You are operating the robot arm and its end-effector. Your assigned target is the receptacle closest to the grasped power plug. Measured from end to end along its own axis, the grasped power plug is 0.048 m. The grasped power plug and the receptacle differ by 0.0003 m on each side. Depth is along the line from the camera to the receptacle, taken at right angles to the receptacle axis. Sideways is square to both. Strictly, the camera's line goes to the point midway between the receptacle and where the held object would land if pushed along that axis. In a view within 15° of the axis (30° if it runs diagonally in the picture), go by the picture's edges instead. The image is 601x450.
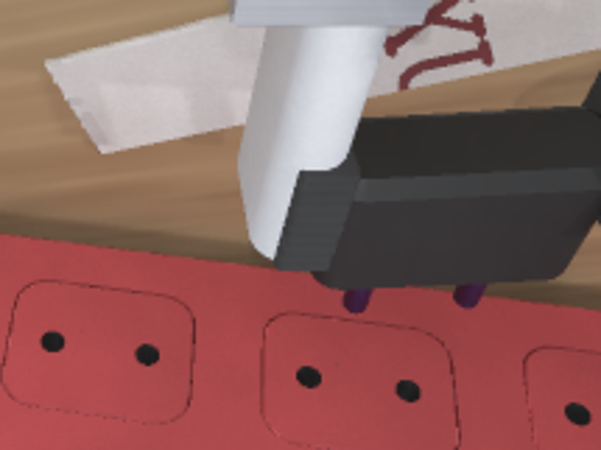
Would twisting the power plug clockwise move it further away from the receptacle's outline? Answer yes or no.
No
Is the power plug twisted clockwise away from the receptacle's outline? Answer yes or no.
No
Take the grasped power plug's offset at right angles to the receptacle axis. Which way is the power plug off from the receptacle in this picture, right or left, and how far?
Right, 2.2 mm
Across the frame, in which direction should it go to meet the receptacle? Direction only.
left
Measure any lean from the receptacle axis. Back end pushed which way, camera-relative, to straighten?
Away from the camera.
